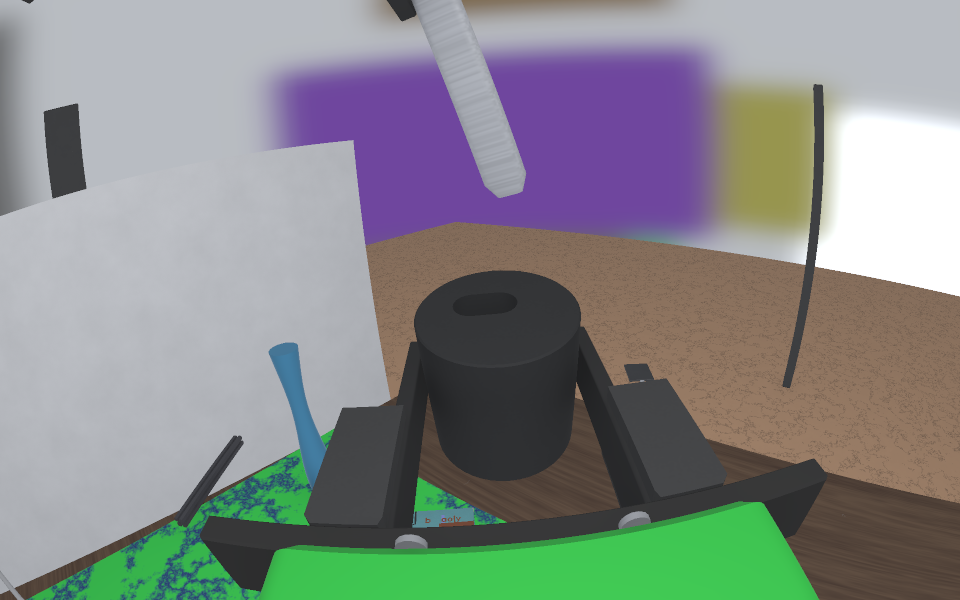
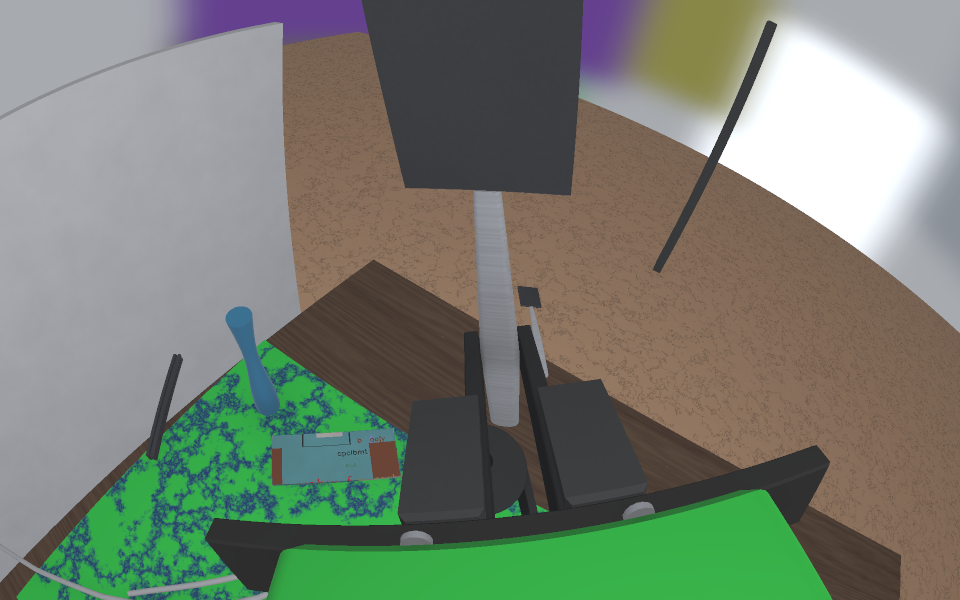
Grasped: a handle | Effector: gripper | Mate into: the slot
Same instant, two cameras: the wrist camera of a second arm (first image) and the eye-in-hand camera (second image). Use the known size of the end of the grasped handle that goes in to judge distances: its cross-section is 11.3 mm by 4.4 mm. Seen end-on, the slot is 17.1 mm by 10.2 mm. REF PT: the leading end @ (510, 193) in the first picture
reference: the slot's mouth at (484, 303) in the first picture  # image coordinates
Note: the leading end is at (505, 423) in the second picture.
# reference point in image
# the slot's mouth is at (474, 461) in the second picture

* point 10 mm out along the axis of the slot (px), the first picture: (482, 270)
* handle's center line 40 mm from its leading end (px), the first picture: (454, 45)
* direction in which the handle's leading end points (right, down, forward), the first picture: [0.34, 0.84, 0.43]
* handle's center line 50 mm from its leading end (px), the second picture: (501, 367)
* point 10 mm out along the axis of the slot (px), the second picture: (479, 457)
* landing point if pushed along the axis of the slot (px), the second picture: (490, 439)
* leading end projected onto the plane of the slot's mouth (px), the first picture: (514, 281)
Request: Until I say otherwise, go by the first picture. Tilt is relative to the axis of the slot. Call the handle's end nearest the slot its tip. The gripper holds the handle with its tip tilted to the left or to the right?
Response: The tip is tilted to the right.
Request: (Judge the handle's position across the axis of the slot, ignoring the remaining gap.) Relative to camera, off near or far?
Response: Far
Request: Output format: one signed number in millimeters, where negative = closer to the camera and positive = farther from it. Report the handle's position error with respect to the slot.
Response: 10.3
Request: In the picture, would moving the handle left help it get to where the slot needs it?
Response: Yes
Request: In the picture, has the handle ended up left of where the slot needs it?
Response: No
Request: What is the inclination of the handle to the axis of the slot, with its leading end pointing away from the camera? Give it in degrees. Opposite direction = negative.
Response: -5
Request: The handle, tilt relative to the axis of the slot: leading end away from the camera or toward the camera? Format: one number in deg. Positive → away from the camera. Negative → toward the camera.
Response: -5
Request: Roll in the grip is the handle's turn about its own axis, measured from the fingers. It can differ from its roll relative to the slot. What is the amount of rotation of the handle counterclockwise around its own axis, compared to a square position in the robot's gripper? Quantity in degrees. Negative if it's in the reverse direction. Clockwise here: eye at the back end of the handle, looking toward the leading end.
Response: -14
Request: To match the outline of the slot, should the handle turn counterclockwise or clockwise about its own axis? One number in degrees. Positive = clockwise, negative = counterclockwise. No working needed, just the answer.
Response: -18
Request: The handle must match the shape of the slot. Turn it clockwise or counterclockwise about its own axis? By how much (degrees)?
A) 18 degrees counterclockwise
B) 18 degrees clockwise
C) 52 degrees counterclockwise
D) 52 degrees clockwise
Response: A
